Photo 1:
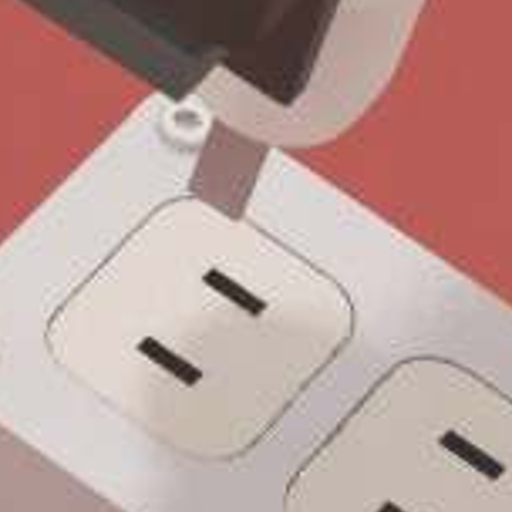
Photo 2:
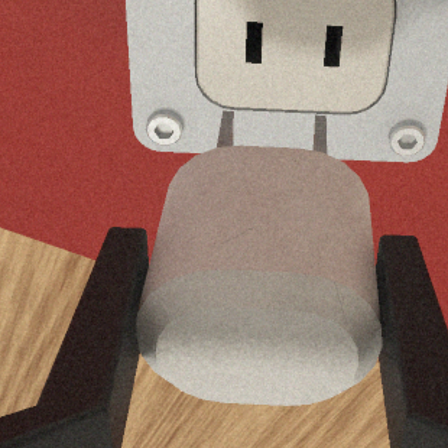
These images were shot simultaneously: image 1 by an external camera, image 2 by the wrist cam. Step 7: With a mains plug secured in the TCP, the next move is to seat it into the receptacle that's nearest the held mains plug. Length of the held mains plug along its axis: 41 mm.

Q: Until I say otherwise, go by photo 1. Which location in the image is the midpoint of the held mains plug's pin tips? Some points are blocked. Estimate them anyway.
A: (245, 170)
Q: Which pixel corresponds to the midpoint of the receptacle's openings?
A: (202, 326)
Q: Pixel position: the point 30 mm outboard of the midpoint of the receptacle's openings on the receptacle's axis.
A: (273, 148)
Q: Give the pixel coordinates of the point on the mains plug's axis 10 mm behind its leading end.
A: (270, 108)
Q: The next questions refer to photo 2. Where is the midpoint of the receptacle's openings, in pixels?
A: (293, 44)
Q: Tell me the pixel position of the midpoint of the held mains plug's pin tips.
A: (273, 130)
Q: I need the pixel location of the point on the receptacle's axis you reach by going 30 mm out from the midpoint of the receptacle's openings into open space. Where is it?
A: (294, 149)
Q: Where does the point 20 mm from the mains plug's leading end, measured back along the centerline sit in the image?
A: (267, 221)
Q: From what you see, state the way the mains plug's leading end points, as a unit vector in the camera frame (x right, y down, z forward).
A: [0.02, -0.54, 0.84]
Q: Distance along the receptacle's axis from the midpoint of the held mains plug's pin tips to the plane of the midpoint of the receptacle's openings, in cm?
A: 2.16 cm
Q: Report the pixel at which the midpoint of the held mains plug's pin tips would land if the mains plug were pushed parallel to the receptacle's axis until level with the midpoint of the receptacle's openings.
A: (276, 58)
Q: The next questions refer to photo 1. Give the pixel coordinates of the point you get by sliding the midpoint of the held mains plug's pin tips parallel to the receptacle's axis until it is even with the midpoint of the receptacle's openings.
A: (195, 297)
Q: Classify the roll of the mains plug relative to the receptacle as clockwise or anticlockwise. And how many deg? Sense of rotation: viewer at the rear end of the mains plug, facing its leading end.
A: 1° anticlockwise
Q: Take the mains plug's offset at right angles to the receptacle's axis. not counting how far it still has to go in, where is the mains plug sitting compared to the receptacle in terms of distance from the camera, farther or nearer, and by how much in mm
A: farther, 3.3 mm
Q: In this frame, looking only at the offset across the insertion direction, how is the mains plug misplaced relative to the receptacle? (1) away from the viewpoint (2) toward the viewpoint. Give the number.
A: 1
